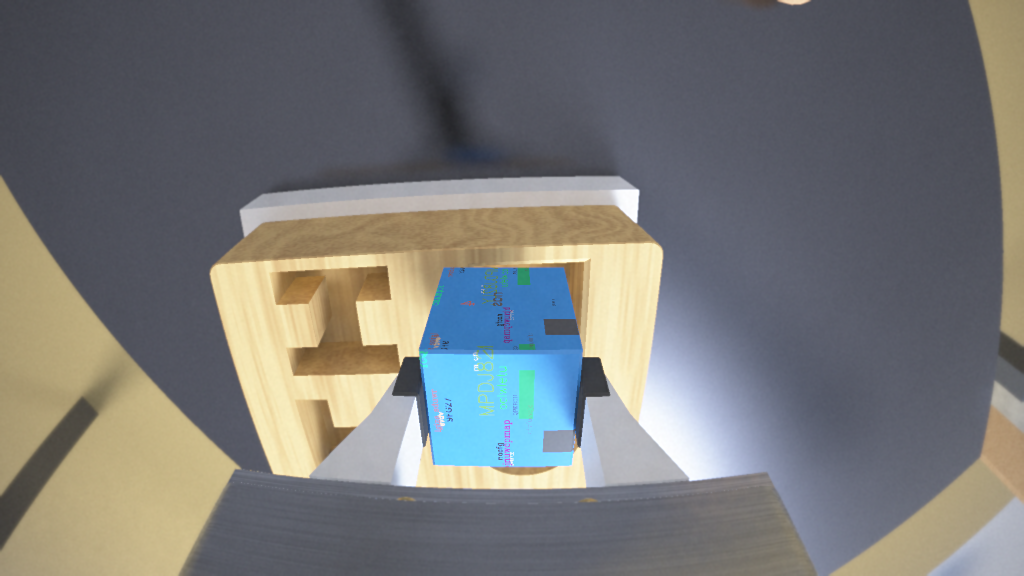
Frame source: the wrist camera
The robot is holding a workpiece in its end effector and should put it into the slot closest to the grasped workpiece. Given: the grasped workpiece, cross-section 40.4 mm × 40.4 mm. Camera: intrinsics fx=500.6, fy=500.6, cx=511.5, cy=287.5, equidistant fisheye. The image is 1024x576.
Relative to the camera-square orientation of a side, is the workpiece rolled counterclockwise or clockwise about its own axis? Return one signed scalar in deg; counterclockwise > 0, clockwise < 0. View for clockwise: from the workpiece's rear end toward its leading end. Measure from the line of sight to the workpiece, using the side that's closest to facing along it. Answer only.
2
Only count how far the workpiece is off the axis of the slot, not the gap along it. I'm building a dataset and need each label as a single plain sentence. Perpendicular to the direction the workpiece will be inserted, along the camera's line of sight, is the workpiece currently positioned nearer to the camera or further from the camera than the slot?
It is positioned nearer to the camera.
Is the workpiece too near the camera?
Yes
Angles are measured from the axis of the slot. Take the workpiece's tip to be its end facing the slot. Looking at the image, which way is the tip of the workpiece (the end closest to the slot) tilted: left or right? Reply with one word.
right
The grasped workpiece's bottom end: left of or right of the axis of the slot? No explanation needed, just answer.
Left
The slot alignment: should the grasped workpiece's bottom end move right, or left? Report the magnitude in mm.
9.6 mm right
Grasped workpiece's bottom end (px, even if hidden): [504, 319]
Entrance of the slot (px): [529, 315]
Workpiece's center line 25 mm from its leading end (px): [502, 358]
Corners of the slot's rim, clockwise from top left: [473, 268], [585, 263], [579, 358], [478, 364]
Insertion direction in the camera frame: [-0.09, -0.41, 0.91]
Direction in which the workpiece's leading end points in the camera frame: [0.00, -0.43, 0.90]
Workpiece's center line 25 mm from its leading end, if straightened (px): [510, 356]
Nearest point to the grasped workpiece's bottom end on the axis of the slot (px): [534, 331]
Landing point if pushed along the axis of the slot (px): [501, 304]
